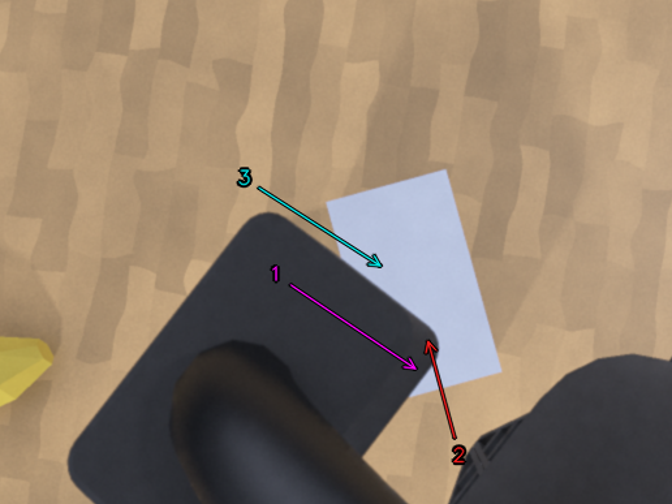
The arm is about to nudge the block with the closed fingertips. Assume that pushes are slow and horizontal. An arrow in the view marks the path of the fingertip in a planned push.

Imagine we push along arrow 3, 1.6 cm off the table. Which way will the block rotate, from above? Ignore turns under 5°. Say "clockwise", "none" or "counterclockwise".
clockwise
